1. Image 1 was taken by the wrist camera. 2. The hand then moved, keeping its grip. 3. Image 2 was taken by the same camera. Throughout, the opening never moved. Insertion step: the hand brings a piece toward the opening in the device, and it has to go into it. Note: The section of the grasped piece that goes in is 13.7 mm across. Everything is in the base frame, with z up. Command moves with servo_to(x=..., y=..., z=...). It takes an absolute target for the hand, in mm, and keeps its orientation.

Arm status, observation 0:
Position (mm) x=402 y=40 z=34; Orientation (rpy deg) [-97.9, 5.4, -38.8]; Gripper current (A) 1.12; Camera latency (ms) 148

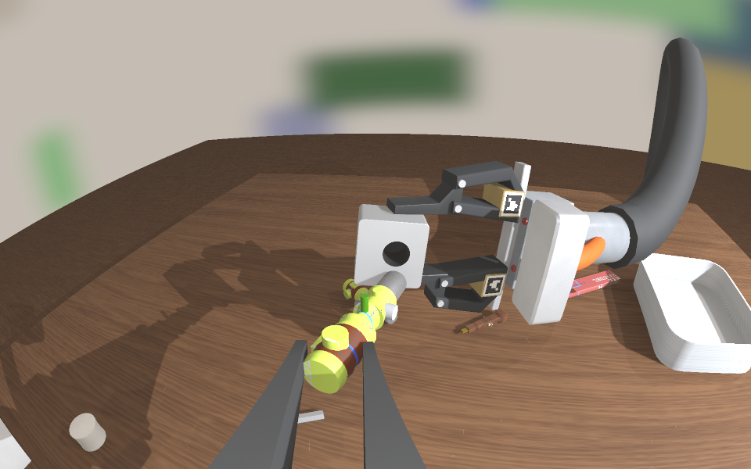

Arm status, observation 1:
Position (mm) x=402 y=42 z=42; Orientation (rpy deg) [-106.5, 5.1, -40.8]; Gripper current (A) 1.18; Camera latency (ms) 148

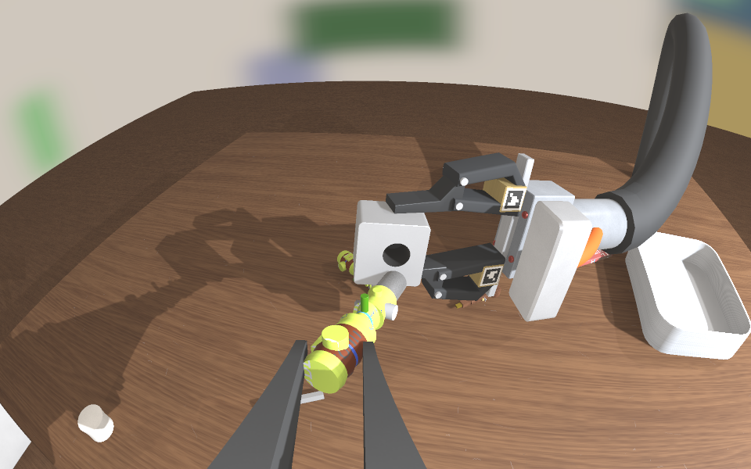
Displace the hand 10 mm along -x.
servo_to(x=392, y=42, z=42)

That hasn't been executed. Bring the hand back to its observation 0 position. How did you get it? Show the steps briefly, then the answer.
Now at x=402 y=42 z=42
Move by x=0 y=-2 z=-8
x: 402 + 0 = 402
y: 42 - 2 = 40
z: 42 - 8 = 34
Answer: servo_to(x=402, y=40, z=34)
